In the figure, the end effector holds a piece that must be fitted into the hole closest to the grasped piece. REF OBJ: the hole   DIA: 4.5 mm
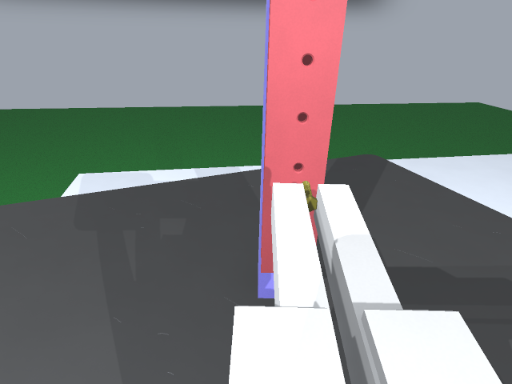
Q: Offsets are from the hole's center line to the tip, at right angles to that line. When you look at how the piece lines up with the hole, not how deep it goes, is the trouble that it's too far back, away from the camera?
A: Yes
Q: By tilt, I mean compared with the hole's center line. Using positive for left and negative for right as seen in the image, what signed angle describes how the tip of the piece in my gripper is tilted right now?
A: -2°
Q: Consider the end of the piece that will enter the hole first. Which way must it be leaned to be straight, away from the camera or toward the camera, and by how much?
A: Toward the camera, 5°
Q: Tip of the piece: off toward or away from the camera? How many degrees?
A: Away, 5°
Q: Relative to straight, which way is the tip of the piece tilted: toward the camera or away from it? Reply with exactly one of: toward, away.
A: away
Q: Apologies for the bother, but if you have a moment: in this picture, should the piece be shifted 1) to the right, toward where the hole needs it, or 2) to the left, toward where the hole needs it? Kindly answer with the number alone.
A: 2
